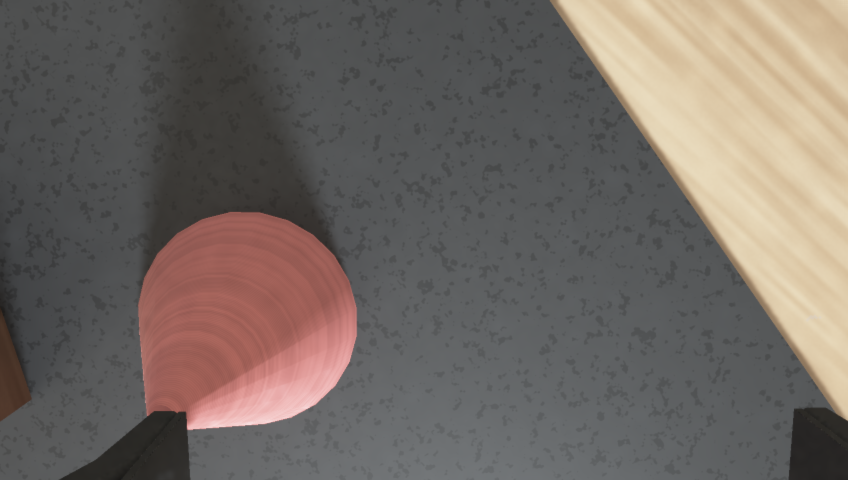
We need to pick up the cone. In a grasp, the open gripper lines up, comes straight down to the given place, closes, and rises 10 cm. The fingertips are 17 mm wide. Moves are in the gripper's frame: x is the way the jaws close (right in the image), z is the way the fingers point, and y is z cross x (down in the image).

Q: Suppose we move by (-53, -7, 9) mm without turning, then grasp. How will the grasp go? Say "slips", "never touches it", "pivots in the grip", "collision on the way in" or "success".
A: success

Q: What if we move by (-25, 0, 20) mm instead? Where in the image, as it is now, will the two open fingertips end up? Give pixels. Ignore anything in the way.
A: (92, 413) and (606, 410)

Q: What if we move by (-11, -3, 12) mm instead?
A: (149, 416) and (698, 413)

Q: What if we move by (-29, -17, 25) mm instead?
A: (76, 321) and (583, 318)

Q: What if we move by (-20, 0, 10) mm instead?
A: (96, 435) and (649, 433)

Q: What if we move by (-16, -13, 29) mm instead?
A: (150, 332) and (640, 330)

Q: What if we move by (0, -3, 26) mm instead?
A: (230, 387) and (725, 385)
